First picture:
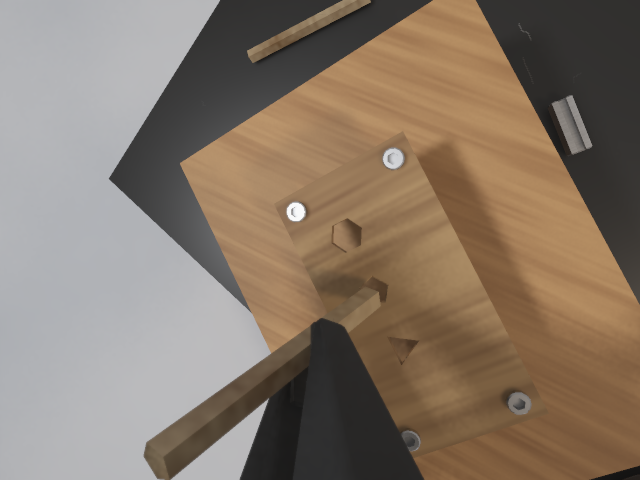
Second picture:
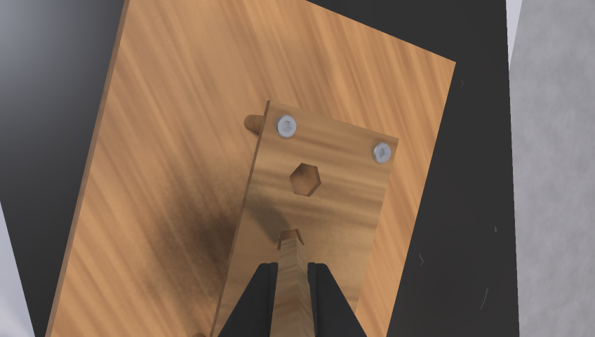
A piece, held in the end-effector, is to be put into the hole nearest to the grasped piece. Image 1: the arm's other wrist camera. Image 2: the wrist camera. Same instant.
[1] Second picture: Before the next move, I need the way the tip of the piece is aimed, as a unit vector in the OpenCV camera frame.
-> [-0.01, -0.06, 1.00]

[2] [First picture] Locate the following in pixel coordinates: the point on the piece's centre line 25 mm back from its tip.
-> (316, 339)

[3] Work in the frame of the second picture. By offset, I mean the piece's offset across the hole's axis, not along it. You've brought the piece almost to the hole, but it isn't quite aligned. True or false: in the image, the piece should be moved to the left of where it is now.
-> False

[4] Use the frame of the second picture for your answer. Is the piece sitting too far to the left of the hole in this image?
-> Yes

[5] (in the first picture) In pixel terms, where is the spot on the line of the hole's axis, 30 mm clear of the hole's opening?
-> (352, 317)

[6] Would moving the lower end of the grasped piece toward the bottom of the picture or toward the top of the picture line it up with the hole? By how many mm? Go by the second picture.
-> 1 mm up

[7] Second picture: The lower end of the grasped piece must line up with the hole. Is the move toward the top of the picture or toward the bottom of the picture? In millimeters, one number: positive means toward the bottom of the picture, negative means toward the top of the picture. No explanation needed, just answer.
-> -1

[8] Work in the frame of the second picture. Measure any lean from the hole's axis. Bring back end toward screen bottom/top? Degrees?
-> Toward screen bottom, 4°

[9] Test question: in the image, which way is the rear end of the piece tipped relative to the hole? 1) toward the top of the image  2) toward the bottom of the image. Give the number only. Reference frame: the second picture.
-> 1

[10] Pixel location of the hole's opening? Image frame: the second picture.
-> (290, 241)

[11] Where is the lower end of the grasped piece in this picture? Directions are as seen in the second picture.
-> (292, 248)

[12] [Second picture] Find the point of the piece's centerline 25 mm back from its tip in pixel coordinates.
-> (291, 275)

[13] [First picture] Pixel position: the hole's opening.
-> (374, 291)

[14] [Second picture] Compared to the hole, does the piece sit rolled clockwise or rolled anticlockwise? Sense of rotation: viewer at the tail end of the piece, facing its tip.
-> anticlockwise

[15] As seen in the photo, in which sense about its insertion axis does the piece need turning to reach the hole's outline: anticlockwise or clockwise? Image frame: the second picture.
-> clockwise

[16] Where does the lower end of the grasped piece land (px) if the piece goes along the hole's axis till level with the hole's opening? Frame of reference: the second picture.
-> (286, 244)

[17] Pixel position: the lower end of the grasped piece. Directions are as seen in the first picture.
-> (370, 298)

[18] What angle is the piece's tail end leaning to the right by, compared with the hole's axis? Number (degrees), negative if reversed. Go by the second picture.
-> -23

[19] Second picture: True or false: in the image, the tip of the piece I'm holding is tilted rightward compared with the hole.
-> True

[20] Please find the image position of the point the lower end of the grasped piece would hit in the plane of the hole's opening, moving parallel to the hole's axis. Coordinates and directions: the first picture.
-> (372, 295)

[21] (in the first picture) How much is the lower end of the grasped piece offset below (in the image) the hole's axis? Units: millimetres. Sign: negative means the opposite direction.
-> 1

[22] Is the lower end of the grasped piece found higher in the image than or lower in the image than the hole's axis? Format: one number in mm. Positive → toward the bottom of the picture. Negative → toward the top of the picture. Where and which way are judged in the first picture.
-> 1

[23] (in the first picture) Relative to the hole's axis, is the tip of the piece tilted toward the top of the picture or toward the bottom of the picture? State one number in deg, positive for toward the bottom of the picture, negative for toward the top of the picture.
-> -12

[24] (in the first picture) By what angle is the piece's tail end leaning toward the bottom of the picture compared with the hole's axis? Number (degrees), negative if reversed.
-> 12
